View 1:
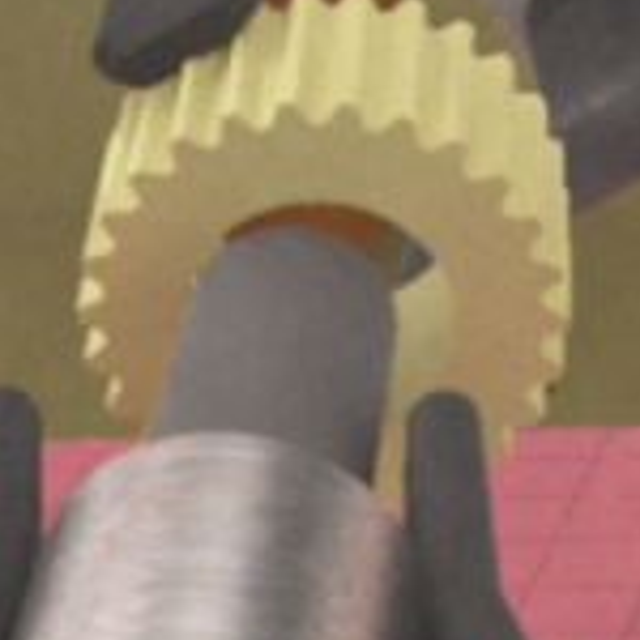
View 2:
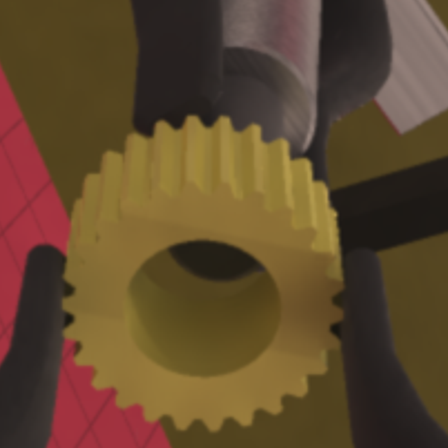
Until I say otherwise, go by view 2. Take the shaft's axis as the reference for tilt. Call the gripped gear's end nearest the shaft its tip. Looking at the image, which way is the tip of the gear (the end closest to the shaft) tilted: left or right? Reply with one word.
left
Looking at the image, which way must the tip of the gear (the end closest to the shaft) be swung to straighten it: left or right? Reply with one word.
right
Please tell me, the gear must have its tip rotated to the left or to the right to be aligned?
To the right.
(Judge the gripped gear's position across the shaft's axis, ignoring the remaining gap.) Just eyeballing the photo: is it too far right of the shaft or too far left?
It's too far left.
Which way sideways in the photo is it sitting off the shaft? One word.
left
